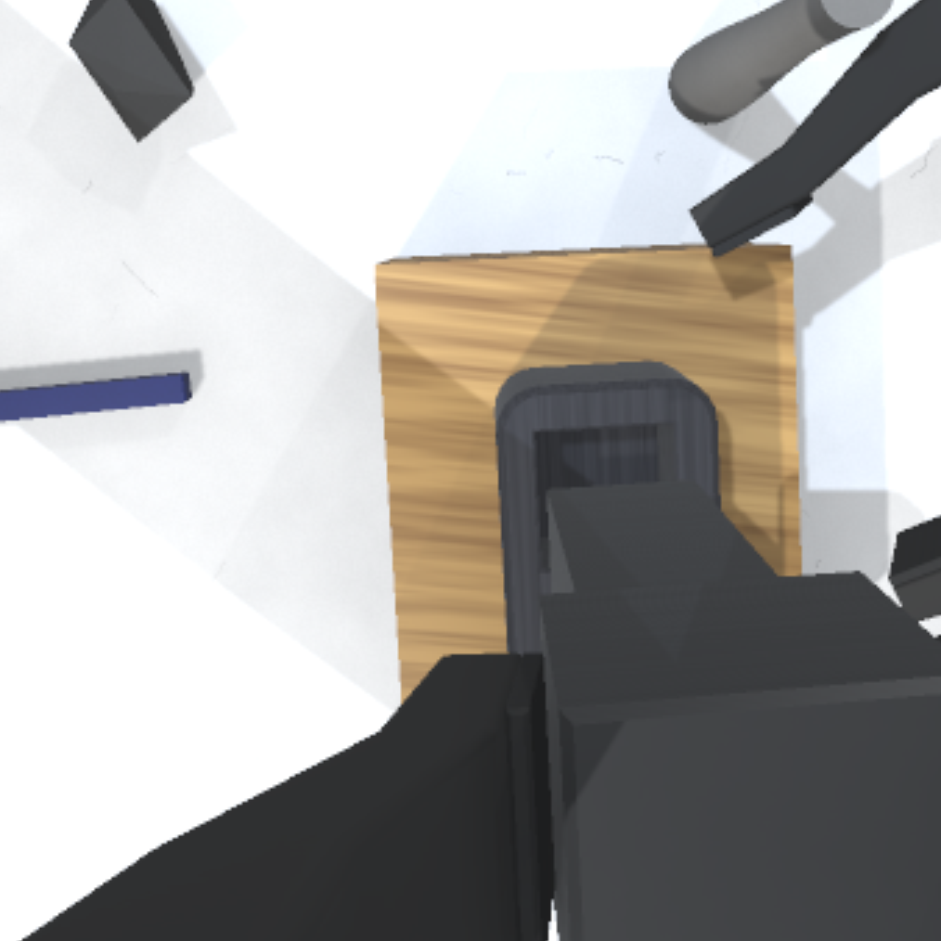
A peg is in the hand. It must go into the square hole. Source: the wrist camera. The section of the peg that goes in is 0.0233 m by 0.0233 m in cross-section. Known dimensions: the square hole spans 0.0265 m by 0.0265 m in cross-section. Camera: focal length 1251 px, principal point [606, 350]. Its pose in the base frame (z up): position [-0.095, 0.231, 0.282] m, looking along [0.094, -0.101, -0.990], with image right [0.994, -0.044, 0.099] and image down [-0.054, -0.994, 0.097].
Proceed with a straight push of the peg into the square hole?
No. Move the peg 1.7 mm to the right. Then slide it straight in.

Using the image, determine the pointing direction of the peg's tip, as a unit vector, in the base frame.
[-0.01, 0.00, -1.00]

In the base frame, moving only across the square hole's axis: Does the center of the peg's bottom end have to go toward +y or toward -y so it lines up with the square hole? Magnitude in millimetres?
+y, 0.5 mm
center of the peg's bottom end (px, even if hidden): [623, 555]
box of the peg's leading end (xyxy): [554, 486, 690, 624]
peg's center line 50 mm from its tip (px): [672, 664]
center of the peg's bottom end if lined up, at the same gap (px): [633, 551]
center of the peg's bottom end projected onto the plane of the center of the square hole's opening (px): [599, 500]
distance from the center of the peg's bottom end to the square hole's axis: 1.8 mm
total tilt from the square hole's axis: 0°
